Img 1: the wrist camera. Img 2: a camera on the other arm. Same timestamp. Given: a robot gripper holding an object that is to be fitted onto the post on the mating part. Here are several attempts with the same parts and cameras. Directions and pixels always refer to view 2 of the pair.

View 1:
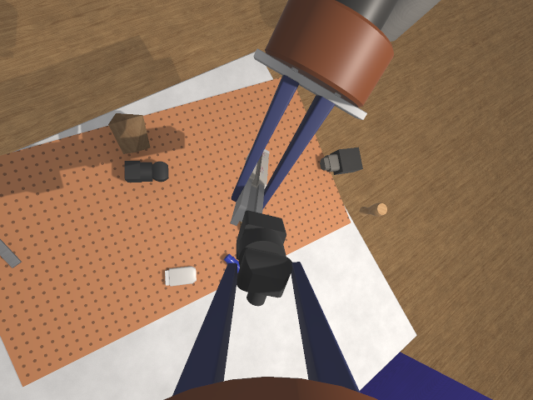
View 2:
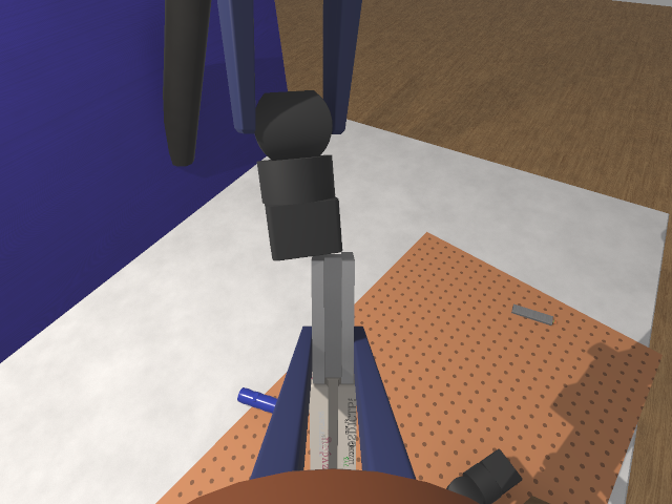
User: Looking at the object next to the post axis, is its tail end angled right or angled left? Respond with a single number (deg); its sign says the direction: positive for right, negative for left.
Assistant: -5
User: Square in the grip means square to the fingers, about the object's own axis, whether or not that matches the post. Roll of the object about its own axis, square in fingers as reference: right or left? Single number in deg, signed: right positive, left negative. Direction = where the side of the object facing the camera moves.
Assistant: -17
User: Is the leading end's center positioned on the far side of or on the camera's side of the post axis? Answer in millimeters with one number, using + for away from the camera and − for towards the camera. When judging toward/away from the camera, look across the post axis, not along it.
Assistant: 3.0
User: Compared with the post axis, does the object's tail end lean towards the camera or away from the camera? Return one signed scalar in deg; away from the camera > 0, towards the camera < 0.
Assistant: -4
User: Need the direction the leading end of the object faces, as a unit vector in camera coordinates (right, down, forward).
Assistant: [0.08, 0.95, 0.29]

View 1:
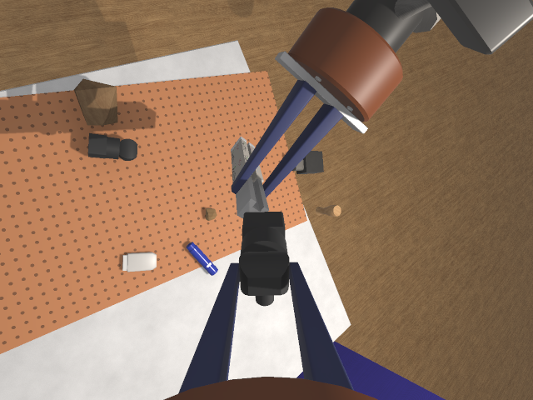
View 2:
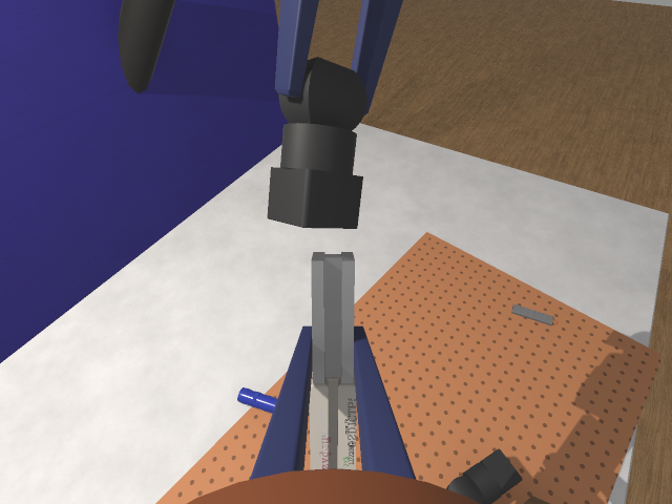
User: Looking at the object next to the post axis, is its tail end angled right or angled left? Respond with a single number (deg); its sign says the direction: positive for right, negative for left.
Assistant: 6
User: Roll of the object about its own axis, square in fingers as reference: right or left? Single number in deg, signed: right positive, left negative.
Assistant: 0
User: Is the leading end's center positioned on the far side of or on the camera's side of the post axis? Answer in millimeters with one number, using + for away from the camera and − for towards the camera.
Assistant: 1.0
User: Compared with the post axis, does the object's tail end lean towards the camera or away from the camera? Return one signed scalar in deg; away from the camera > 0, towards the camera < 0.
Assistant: 2
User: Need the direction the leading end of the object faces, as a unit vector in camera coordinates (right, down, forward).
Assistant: [-0.10, 0.98, 0.17]

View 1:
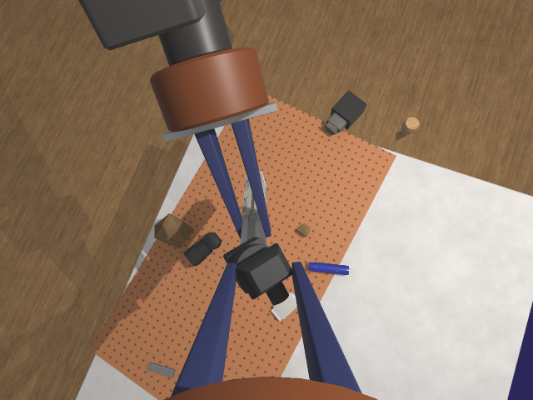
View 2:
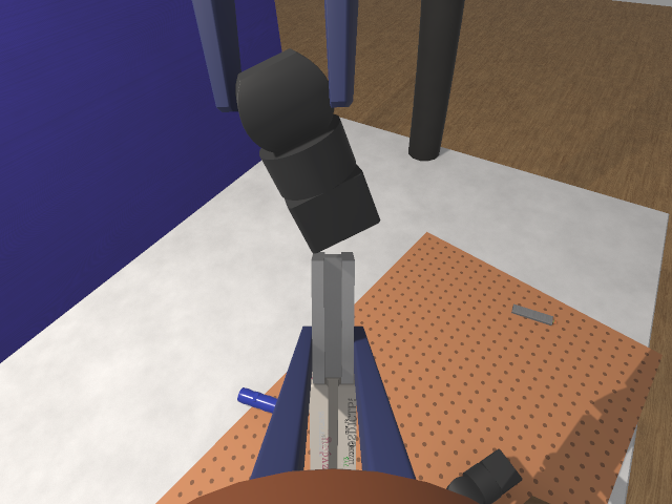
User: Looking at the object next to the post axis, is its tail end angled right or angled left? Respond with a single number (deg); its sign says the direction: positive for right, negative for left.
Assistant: -21
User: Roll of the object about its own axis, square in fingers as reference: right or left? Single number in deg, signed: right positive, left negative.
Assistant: 28
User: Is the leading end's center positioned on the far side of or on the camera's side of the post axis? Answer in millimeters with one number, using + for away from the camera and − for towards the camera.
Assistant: -6.2
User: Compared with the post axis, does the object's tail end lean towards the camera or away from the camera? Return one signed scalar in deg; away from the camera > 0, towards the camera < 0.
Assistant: -27
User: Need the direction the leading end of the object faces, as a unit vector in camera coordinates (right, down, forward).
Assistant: [0.36, 0.72, 0.59]

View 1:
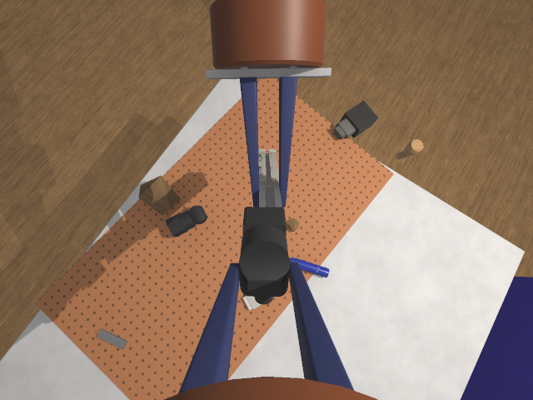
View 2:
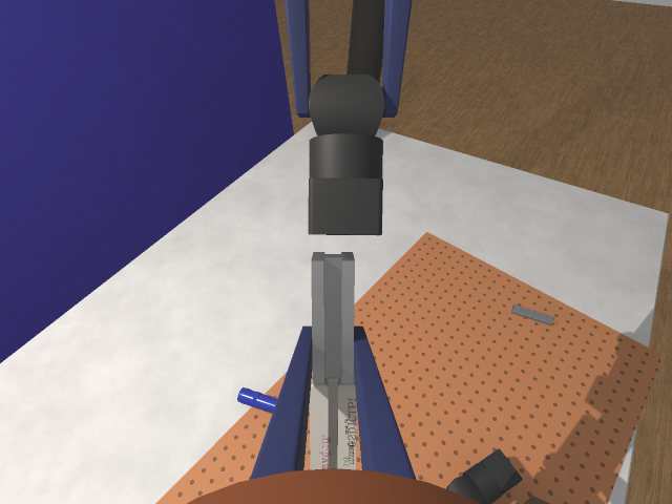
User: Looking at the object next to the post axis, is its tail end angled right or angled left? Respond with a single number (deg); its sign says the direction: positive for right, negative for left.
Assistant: 0
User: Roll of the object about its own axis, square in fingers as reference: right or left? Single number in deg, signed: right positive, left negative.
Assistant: -2
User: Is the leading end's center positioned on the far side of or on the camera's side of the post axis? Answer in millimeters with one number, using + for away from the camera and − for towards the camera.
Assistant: -0.9
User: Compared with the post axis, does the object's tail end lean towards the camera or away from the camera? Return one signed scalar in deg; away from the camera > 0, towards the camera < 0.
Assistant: 7
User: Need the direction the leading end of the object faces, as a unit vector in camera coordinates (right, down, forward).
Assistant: [-0.01, 1.00, 0.09]

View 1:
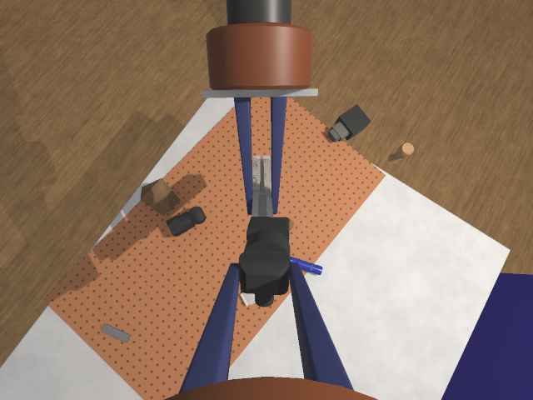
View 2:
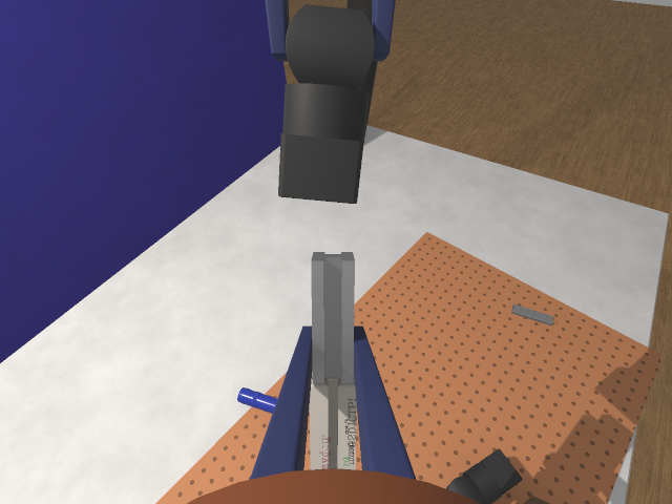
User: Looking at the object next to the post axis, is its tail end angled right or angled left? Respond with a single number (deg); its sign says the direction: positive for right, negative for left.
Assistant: 5
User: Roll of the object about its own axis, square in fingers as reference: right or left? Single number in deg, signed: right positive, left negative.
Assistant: 0
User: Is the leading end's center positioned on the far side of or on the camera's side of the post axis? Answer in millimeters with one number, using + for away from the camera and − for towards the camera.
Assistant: -8.1
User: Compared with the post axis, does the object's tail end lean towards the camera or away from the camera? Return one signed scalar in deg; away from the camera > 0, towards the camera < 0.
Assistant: -6
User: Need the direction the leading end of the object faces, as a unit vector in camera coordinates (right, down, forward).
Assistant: [-0.09, 0.95, 0.31]
